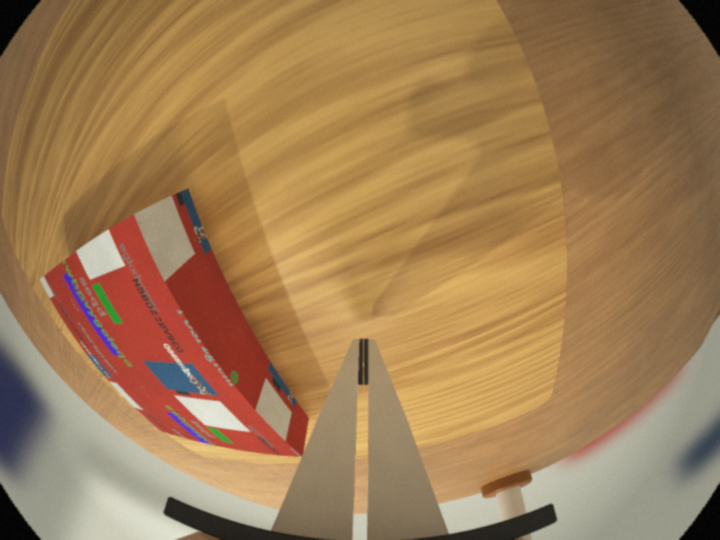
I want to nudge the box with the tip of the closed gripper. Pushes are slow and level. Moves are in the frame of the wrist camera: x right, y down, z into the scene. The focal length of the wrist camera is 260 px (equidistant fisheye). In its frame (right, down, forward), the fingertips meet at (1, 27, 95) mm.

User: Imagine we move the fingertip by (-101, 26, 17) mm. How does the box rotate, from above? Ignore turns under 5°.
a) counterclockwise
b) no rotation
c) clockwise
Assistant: c
